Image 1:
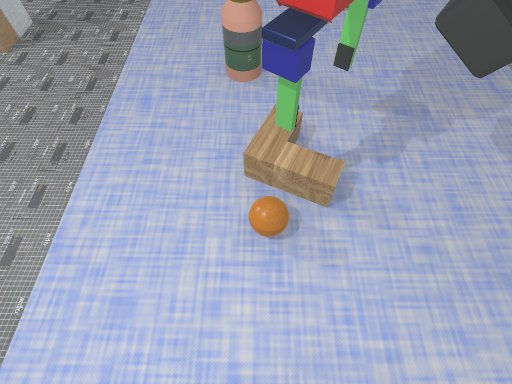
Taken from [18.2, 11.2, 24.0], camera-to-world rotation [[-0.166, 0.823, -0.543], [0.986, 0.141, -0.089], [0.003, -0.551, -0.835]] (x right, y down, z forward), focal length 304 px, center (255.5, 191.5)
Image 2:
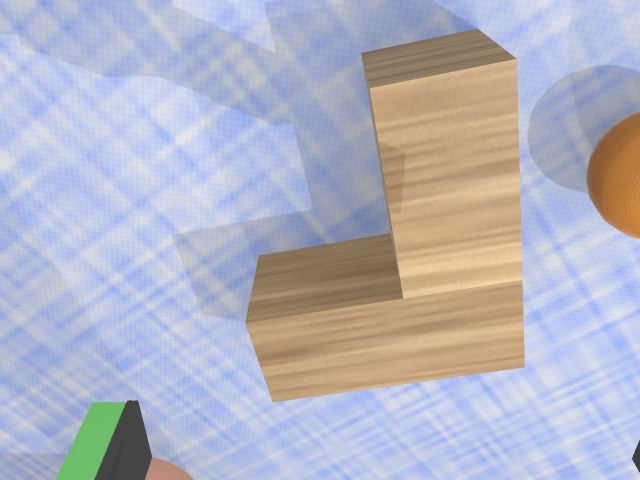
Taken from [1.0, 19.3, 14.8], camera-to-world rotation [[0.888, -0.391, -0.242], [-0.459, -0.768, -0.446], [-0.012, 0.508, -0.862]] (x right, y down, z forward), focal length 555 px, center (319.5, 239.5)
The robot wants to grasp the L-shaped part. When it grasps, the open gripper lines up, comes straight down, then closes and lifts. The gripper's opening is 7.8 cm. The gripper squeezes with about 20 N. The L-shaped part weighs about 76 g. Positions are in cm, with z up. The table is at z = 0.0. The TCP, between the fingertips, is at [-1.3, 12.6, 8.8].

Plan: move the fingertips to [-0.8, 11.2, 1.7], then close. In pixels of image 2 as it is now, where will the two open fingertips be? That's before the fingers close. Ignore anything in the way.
[260, 248] and [543, 247]

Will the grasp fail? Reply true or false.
false
